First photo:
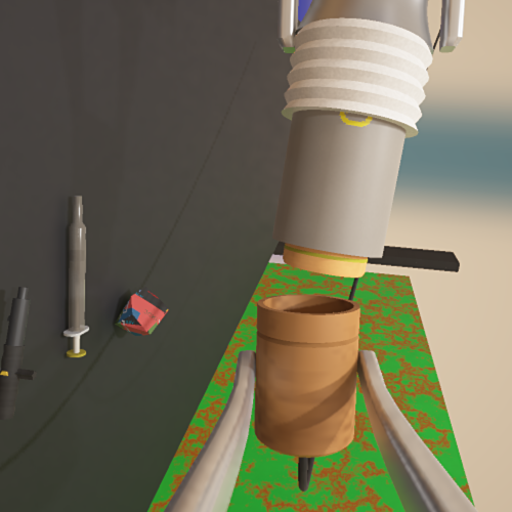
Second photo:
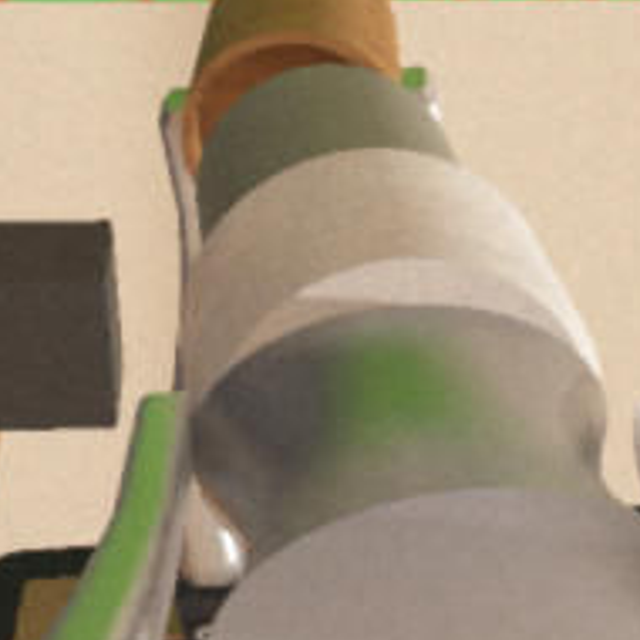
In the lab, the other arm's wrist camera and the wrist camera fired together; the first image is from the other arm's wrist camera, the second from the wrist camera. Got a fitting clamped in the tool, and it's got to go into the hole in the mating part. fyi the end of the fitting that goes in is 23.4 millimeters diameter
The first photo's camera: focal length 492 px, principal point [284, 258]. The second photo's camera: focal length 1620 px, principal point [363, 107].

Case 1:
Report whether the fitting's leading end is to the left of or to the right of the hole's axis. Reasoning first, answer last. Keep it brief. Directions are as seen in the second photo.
Leading end at [319, 167], hole at [292, 137]
Gap along the axis ≈ 10.2 mm
Pushed straight in, it lands at [321, 135]
Its miss has a component of 28.3 px to the right
Scale that way ≈ 7.77 px/mm
Offset = 28.3 / 7.77 = 3.6 mm
Answer: Right

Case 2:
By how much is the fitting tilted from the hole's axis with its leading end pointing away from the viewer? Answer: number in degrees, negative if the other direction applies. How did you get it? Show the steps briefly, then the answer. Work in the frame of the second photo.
Leading end at [319, 167]
50 mm back along its center line: [382, 370]
If it were straight, that would be at [309, 379]
The difference has a component of 10.6 px toward the viewer
At about 9.26 px/mm, that's 10.6 / 9.26 = 1.1 mm
Its rear end leans asin(1.1 / 50) = 1° that way, so its leading end points away from the viewer
Answer: 1

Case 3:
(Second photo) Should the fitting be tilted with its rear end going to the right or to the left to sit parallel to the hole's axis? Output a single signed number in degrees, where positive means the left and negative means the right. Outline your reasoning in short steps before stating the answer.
Leading end at [319, 167]
50 mm back along its center line: [382, 370]
If it were straight, that would be at [309, 379]
The difference has a component of 71.6 px to the right
At about 10.61 px/mm, that's 71.6 / 10.61 = 6.7 mm
Its rear end leans asin(6.7 / 50) = 8° that way, so its leading end points to the left
Answer: 8

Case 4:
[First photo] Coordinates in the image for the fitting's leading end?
[322, 268]

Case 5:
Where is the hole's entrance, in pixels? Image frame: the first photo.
[308, 303]

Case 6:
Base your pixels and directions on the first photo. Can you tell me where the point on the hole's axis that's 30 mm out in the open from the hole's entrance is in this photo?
[312, 197]

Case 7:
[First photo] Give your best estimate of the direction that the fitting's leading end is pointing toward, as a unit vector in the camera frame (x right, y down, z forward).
[-0.17, 0.98, 0.11]

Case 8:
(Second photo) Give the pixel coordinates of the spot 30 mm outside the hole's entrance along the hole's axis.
[283, 239]

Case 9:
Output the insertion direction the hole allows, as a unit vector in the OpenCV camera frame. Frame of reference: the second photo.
[-0.01, -0.36, 0.93]

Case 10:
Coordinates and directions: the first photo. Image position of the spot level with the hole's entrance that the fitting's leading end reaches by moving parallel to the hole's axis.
[321, 304]

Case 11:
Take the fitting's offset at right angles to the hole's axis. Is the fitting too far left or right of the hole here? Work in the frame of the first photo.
right

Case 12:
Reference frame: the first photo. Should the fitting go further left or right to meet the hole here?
left
